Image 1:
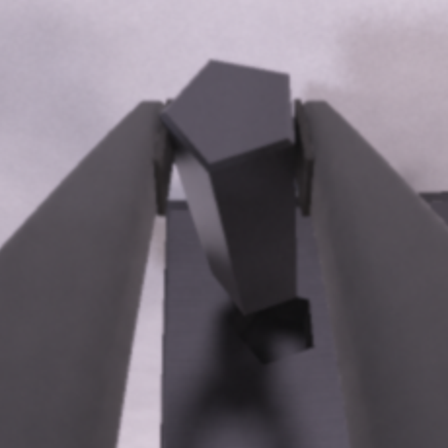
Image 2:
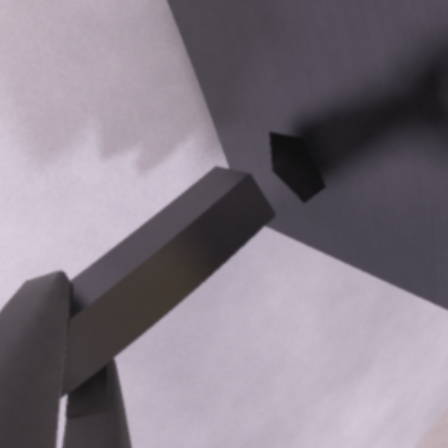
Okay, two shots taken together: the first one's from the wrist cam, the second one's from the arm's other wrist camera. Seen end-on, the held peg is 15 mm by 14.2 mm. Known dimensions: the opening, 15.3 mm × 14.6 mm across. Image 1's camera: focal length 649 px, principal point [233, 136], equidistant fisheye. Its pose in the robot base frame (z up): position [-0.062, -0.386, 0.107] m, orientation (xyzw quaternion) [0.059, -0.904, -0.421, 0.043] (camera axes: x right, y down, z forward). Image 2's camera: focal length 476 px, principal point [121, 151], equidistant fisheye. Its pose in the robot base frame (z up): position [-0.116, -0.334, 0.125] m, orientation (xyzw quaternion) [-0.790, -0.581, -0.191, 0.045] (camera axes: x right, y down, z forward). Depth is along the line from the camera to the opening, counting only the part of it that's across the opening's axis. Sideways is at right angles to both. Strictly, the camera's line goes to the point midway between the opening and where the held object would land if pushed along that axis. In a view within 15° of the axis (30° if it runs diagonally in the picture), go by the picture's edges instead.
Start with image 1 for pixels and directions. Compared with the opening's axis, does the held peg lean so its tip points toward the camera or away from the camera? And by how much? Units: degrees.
7° away
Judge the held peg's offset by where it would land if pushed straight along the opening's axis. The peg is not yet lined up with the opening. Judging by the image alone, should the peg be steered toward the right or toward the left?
Toward the right
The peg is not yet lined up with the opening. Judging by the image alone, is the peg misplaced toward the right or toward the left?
Toward the left
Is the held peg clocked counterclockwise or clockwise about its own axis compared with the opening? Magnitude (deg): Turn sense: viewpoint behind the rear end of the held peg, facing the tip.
2° clockwise
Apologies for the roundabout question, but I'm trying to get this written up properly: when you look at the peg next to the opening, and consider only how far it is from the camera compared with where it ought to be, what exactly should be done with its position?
Move it closer to the camera
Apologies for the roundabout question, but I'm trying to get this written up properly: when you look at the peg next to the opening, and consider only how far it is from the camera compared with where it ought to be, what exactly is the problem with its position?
It's too far from the camera
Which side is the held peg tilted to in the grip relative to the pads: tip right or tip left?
right
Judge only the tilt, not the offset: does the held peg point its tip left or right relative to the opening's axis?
right
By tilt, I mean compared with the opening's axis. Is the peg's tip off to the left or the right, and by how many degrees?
The right, 4°
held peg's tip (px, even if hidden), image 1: [258, 273]
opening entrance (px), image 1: [275, 324]
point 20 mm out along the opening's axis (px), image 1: [282, 271]
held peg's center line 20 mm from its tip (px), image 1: [250, 224]
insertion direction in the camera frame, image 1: [0.00, 0.64, 0.77]
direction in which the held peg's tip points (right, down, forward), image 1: [0.09, 0.54, 0.83]
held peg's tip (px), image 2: [245, 195]
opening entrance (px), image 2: [294, 166]
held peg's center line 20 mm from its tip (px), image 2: [166, 263]
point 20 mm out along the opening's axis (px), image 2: [206, 223]
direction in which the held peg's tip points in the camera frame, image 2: [0.77, -0.55, 0.33]
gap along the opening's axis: 8.2 mm
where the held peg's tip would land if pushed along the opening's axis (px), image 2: [277, 174]
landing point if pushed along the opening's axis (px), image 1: [257, 294]
